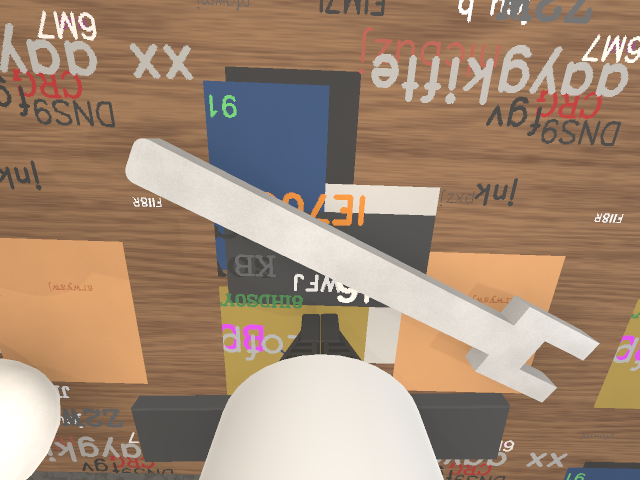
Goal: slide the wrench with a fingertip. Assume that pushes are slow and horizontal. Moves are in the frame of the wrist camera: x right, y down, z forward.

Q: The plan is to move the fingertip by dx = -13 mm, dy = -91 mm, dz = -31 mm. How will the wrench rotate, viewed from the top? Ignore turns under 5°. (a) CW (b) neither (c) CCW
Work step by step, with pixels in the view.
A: The push goes from (320, 320) to (291, 129).
In the view, it goes mostly up.
The center of mass is at (394, 283).
The push's line passes left of the center of mass.
Pushing up, left of the center of mass, turns it clockwise.
Answer: a
